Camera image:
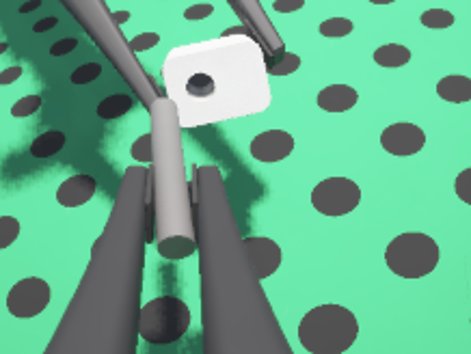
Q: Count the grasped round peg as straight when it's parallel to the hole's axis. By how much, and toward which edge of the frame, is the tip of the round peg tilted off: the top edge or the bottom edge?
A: 22° toward the top edge
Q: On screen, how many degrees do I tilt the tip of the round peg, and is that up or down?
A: 22°, down
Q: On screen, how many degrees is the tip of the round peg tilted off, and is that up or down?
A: 22°, up
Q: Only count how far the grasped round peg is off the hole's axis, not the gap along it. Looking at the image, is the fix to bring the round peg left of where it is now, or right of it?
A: The fix is to bring it right.
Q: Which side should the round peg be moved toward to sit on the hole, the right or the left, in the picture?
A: right
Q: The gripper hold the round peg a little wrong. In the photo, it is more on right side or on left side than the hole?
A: Left side
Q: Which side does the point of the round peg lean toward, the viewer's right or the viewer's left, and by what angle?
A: The viewer's left, 6°
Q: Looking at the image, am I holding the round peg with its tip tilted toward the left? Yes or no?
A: Yes
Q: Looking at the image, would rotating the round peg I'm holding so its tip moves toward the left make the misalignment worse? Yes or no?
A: Yes
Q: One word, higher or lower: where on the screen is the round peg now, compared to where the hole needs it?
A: lower
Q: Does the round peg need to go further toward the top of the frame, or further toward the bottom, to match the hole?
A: Further toward the top
